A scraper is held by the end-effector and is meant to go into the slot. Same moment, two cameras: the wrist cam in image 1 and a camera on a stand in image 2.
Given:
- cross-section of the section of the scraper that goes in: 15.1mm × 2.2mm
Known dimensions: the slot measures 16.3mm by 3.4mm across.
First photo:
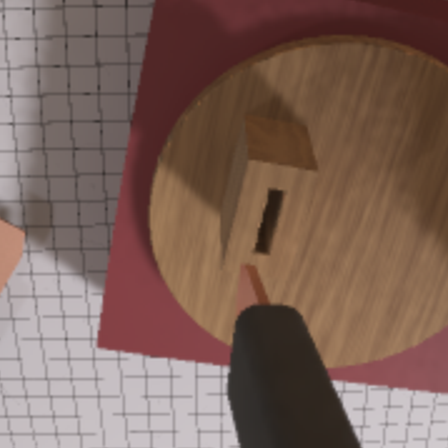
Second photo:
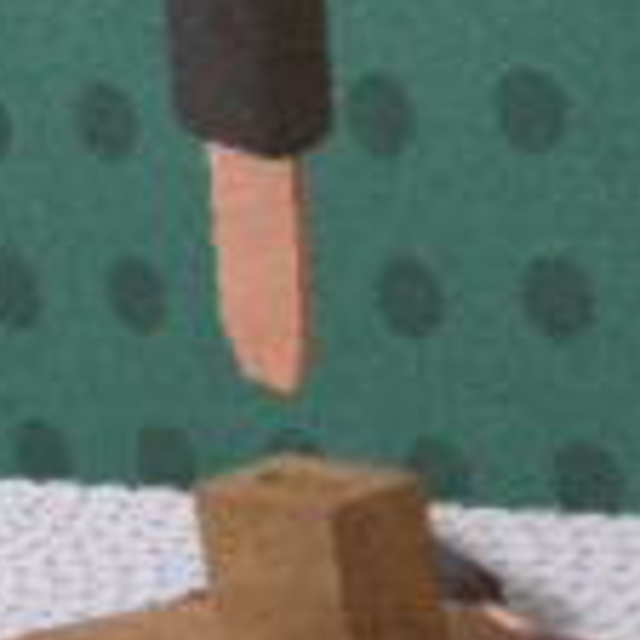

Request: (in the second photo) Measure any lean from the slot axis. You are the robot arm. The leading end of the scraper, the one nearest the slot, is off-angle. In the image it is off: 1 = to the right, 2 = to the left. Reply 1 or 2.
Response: 2
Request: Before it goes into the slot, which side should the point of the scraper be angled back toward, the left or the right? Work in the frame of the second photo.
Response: It should be angled back toward the right.
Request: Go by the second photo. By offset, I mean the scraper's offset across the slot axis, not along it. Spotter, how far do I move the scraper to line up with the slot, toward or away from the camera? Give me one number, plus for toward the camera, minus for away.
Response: +11.0 mm
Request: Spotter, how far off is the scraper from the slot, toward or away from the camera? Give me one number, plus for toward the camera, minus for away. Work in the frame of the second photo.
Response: -11.0 mm
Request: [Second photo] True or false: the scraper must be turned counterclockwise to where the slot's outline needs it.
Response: False
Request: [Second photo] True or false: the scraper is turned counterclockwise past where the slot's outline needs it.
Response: True
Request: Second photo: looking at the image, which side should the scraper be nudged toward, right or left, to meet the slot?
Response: right
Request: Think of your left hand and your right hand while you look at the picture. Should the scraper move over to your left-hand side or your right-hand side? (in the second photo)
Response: It should move over to the right-hand side.
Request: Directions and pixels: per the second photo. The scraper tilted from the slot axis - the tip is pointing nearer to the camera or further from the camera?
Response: Further
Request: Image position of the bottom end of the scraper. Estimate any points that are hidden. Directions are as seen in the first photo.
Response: (240, 284)
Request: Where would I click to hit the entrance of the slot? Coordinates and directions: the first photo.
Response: (269, 222)
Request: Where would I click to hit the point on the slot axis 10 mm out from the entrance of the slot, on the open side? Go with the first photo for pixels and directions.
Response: (272, 245)
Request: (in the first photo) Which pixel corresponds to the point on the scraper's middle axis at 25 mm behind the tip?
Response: (257, 333)
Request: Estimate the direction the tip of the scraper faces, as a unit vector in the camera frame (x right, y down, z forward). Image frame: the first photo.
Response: [-0.20, -0.37, 0.91]
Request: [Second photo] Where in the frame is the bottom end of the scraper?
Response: (271, 383)
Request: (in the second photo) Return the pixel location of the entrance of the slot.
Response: (305, 480)
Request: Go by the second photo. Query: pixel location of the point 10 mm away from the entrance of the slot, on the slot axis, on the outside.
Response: (292, 404)
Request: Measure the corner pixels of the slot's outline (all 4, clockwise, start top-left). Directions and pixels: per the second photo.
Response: (255, 477), (276, 470), (356, 483), (335, 490)
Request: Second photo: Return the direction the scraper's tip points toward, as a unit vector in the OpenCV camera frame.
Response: [0.07, 0.92, 0.38]
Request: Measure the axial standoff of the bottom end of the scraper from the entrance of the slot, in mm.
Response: 10.6
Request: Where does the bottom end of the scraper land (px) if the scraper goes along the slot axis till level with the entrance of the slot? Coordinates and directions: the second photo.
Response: (284, 462)
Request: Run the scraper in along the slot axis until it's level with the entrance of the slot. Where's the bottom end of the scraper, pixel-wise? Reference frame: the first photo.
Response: (238, 257)
